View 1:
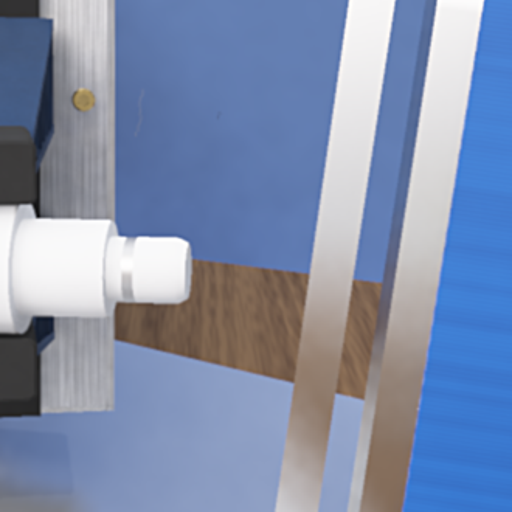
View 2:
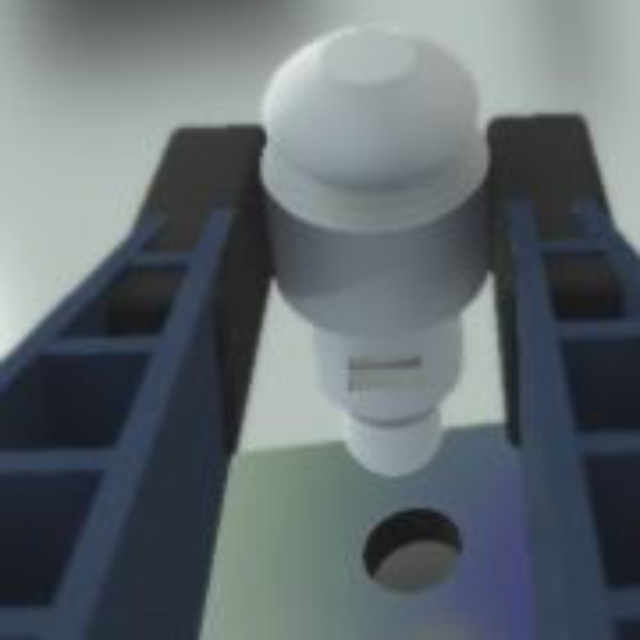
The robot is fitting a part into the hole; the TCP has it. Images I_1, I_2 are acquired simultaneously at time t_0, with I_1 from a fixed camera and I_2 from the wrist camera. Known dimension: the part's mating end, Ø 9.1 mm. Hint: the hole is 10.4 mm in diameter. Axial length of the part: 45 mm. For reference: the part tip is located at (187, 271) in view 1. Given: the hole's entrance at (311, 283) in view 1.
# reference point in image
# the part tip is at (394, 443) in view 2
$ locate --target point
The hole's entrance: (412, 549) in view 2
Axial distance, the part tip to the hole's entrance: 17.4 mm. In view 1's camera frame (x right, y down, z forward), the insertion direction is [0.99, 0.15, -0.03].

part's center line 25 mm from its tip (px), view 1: (11, 266)
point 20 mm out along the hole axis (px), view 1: (169, 262)
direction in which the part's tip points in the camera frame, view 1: [1.00, 0.03, -0.05]
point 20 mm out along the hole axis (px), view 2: (378, 416)
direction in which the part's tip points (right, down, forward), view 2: [0.03, 0.82, 0.57]
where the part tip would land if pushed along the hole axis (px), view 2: (423, 557)
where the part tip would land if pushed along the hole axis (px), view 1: (310, 289)
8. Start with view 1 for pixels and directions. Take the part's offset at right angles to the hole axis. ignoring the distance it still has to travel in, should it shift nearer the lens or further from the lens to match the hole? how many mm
nearer the lens, 1.4 mm
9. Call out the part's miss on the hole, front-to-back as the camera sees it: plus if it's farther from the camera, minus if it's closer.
+1.4 mm
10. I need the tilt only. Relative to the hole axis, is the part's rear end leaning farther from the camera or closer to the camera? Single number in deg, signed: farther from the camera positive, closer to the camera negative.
1
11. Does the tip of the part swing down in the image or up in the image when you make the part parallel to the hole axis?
down
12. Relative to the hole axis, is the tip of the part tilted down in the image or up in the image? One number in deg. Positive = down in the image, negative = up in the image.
-7
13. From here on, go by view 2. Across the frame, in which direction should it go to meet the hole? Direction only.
left
